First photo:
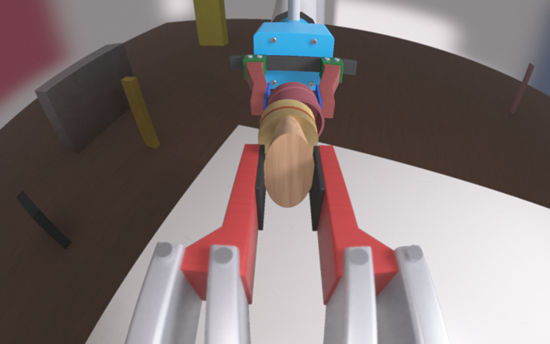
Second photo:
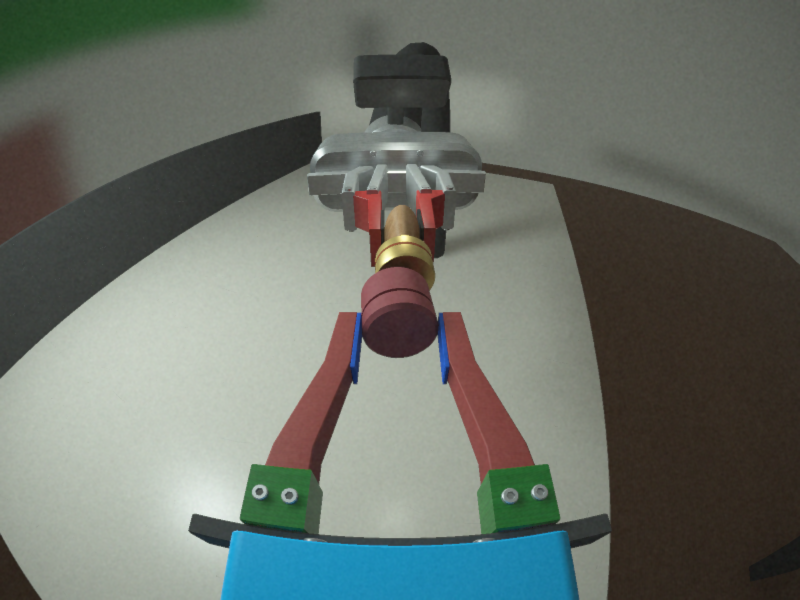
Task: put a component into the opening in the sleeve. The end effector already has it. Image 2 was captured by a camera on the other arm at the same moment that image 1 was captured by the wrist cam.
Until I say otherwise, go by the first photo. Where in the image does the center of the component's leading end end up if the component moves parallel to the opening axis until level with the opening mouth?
(286, 117)

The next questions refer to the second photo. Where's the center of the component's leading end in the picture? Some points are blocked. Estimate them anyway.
(405, 280)

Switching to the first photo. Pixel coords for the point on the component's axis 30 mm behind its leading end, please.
(288, 162)

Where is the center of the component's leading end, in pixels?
(287, 122)

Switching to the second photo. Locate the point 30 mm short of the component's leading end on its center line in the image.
(402, 244)

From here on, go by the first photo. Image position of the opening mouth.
(296, 124)

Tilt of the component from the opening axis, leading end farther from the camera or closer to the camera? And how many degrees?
Farther, 1°

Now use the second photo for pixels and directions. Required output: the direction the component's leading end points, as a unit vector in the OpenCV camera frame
[0.04, 0.64, -0.77]

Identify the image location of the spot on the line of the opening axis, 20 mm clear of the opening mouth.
(391, 269)

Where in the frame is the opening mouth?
(395, 295)

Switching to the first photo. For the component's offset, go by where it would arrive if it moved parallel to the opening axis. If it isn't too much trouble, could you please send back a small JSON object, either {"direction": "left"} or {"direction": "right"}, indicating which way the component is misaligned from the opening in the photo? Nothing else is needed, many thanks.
{"direction": "left"}

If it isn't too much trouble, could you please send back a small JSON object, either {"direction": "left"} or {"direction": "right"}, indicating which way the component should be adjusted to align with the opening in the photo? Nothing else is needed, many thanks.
{"direction": "right"}

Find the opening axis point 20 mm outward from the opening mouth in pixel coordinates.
(300, 148)

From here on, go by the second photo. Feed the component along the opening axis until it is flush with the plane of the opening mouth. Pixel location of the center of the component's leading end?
(406, 286)

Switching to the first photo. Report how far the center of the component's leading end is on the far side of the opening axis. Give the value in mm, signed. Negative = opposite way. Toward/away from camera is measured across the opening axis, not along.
-5.2

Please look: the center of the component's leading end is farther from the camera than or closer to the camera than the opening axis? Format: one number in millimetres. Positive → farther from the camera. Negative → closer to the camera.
-5.2

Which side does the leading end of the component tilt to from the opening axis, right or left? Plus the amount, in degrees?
Right, 4°
